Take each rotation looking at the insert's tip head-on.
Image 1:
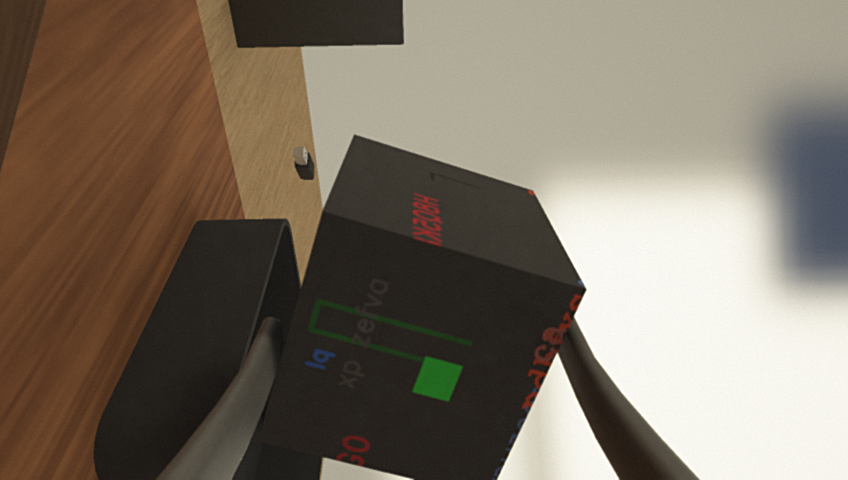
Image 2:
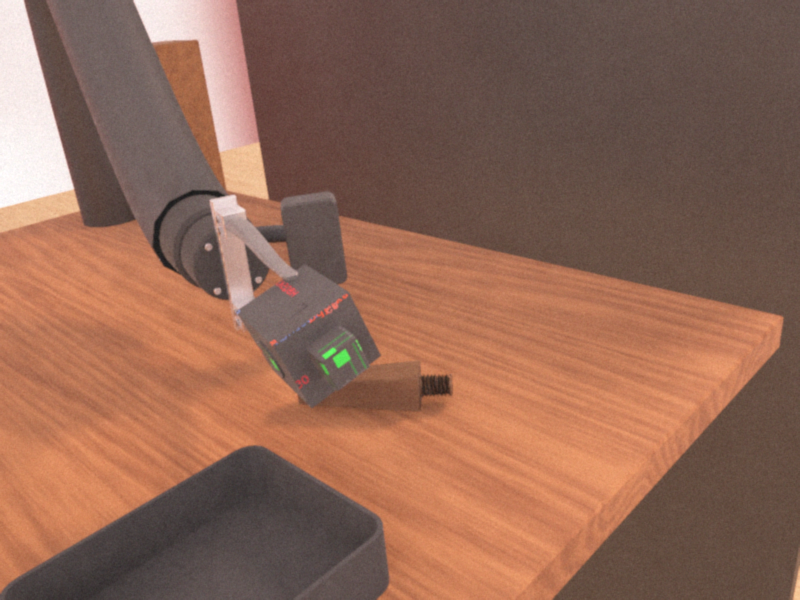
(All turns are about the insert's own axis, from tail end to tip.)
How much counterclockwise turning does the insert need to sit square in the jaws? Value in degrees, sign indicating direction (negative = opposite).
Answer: -19
